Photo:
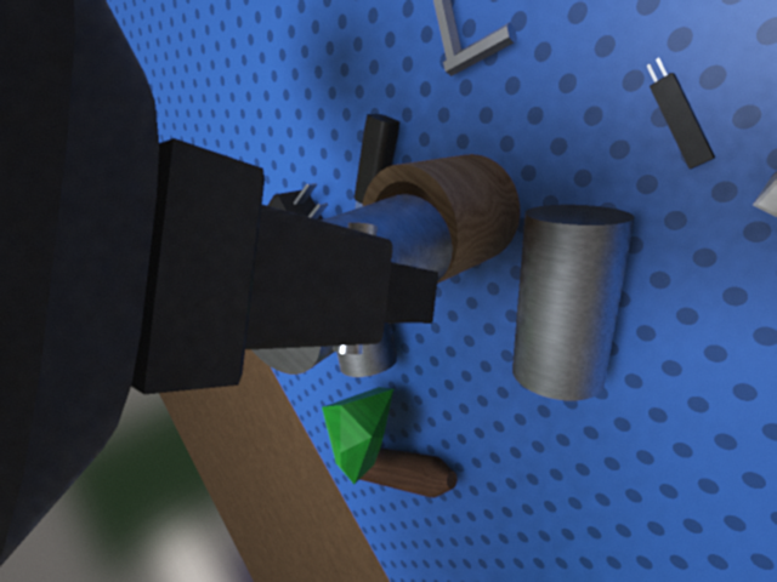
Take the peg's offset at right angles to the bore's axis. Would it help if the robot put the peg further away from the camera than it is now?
Yes

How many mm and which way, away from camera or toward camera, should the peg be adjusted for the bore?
7.4 mm away from the camera.

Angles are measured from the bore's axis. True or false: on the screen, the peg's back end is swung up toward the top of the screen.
False

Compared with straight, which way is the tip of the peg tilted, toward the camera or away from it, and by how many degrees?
Away from the camera, 7°

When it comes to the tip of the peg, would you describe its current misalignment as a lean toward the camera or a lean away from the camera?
Away

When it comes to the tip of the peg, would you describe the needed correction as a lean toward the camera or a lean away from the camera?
Toward

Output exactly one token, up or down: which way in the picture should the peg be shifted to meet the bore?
up
